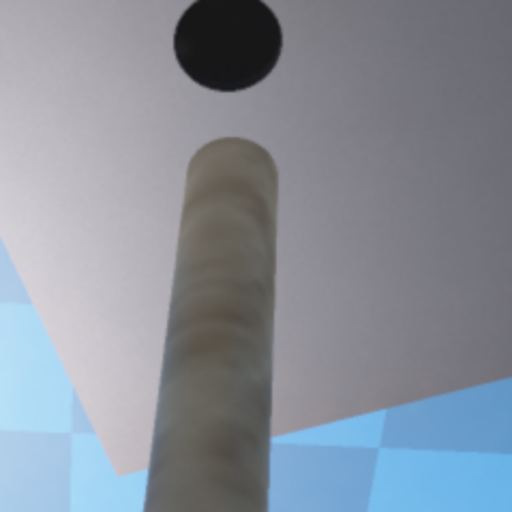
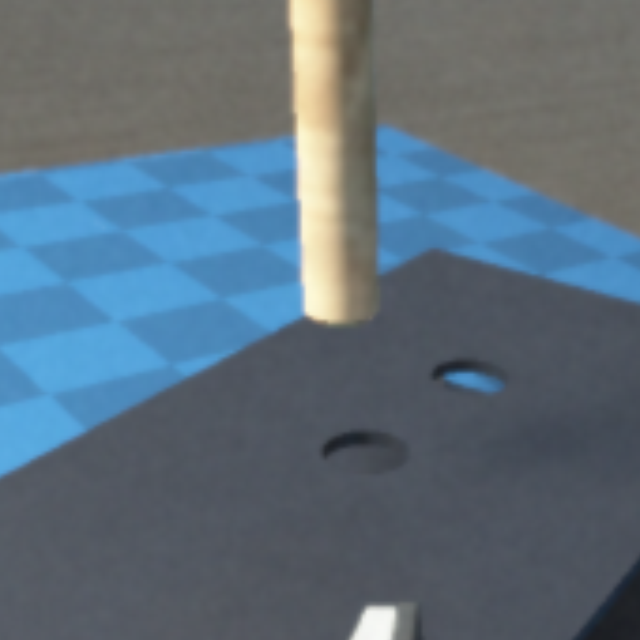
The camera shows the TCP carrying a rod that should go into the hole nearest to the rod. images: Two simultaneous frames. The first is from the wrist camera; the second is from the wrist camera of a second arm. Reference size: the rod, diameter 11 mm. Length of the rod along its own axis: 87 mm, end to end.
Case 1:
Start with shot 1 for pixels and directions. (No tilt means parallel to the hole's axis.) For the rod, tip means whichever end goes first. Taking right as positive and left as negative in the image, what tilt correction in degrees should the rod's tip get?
-4°

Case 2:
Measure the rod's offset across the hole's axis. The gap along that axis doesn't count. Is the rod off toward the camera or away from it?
away

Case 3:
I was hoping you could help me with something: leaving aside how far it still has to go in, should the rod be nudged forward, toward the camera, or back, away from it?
forward

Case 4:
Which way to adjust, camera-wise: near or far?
Near.
